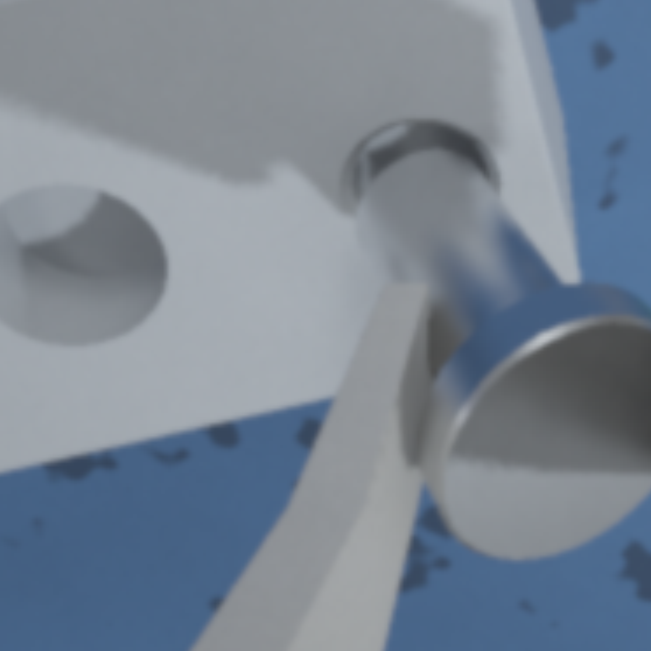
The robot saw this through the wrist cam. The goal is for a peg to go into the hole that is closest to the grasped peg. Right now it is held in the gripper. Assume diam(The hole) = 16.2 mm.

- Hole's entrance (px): (420, 188)
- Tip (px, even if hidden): (419, 207)
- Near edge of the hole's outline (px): (425, 128)
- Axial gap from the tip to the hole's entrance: 0.4 cm
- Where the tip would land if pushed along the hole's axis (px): (420, 188)
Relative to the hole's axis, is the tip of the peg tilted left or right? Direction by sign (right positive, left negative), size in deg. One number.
-22
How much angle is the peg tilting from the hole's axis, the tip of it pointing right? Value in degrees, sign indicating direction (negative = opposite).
-22
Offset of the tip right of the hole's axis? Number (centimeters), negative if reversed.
0.0
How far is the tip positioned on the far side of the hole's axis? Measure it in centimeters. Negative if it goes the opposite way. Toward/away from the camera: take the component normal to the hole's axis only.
0.0
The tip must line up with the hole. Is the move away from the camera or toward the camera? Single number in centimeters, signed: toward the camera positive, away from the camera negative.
0.0
